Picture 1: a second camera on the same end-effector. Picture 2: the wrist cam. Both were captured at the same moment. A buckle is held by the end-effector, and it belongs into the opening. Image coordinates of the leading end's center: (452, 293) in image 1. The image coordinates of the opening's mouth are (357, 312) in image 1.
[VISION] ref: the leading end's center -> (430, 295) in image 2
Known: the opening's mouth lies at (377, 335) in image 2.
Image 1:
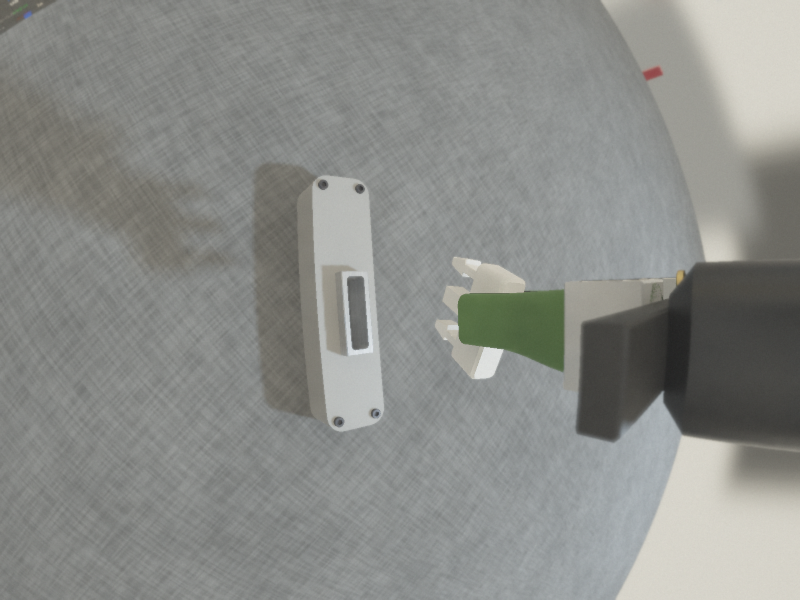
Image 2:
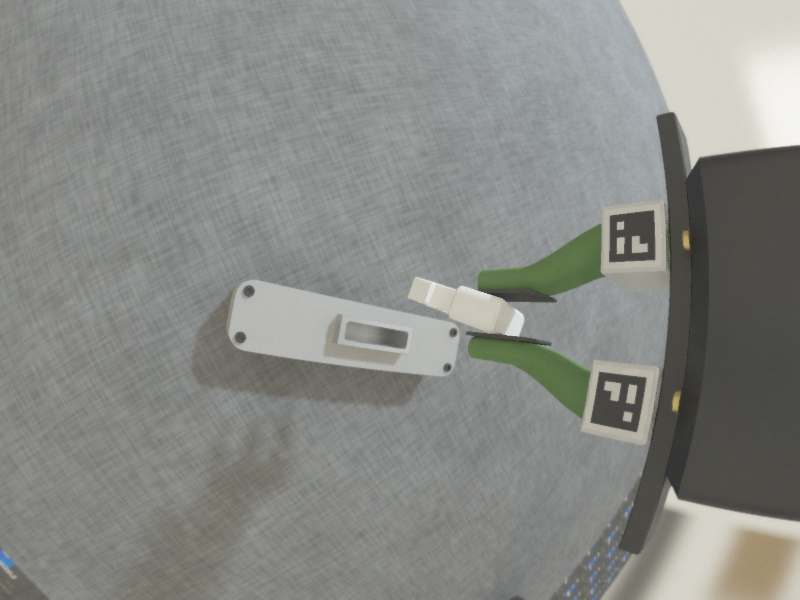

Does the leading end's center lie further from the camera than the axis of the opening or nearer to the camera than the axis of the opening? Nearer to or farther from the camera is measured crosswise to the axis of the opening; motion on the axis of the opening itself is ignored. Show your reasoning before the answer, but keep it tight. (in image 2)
Image 2: leading end at (430, 295), opening at (377, 335)
Image 1: leading end at (452, 293), opening at (357, 312)
Let g be the gap along the axis, d the offset away from image 2's camera, and s the offset downward in image 2
s ≈ -18.8 mm
In image 2 it looks 16.1 mm out along the axis: 0.47 g + 0.88 d + 0.1 s = 16.1
In image 1 it looks -4.9 mm across the axis (down is positive): 1.0 d + 0.09 s = -4.9
Solving: g = 44.3 mm, d = -3.2 mm
=> Nearer
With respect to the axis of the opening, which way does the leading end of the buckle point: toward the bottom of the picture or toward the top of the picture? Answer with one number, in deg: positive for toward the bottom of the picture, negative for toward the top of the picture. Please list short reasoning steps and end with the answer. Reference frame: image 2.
Leading end at (430, 295)
30 mm back along its center line: (504, 321)
If it were straight, that would be at (487, 295)
The difference has a component of 22.2 px toward the bottom of the picture
At about 3.12 px/mm, that's 22.2 / 3.12 = 7.1 mm
Its back end leans asin(7.1 / 30) = 14° that way, so its leading end points toward the top of the picture
=> -14
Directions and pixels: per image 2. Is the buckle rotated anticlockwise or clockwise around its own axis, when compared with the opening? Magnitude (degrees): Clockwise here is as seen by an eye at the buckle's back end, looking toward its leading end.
4° clockwise
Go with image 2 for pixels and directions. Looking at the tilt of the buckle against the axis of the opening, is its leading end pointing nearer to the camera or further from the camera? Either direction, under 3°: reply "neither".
Nearer
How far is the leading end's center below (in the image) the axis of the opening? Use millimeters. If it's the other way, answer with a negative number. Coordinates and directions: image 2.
-18.8
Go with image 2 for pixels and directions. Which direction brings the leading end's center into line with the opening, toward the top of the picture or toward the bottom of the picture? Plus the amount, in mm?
18.8 mm down
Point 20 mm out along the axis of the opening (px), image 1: (380, 311)
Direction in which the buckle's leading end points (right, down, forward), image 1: [-0.36, -0.39, 0.85]
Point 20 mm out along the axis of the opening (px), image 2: (399, 340)
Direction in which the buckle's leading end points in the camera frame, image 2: [-0.79, -0.28, 0.54]
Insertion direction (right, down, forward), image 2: [-0.51, 0.01, 0.86]
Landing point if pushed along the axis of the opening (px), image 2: (375, 296)
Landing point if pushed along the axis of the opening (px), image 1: (390, 300)
